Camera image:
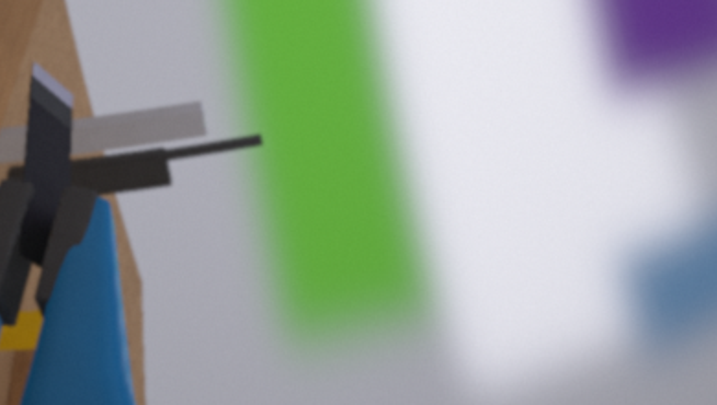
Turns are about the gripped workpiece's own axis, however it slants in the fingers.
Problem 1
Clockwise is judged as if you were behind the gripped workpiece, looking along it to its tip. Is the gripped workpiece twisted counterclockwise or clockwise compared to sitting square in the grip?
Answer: counterclockwise

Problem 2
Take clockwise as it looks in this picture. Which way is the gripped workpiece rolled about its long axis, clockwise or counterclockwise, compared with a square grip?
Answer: counterclockwise
